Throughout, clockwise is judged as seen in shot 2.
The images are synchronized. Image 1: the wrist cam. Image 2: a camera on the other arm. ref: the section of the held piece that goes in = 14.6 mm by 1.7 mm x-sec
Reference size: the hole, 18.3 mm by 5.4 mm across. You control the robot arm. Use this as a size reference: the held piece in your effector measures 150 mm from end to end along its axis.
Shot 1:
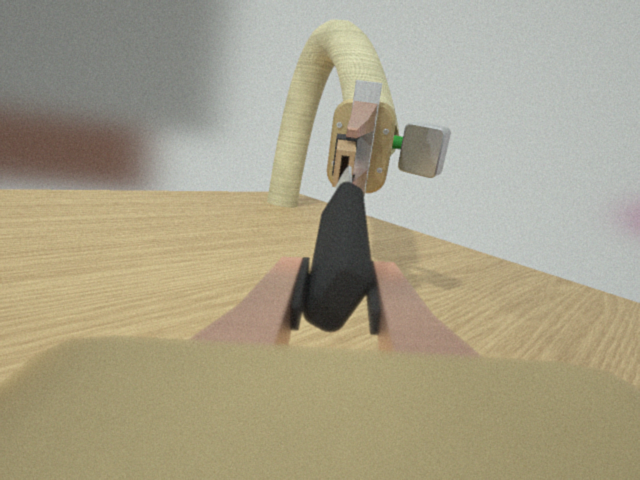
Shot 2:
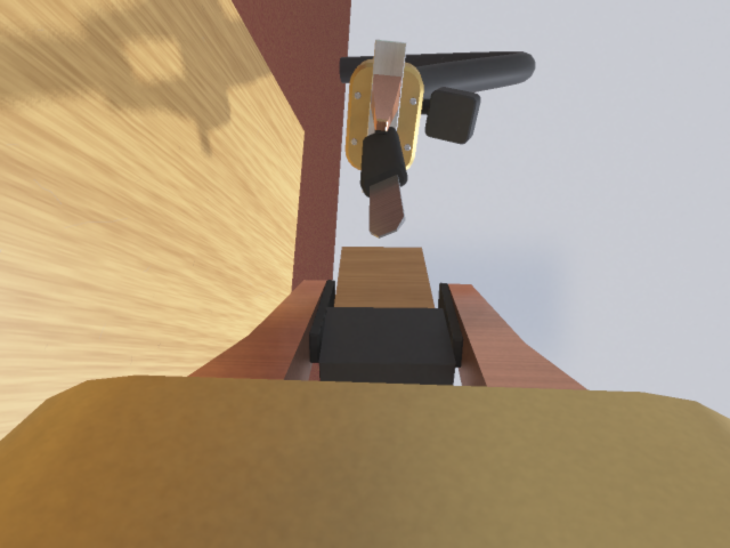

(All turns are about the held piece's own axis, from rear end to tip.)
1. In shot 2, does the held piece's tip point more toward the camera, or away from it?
Toward

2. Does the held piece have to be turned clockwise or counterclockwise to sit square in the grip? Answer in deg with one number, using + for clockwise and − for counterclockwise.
+29
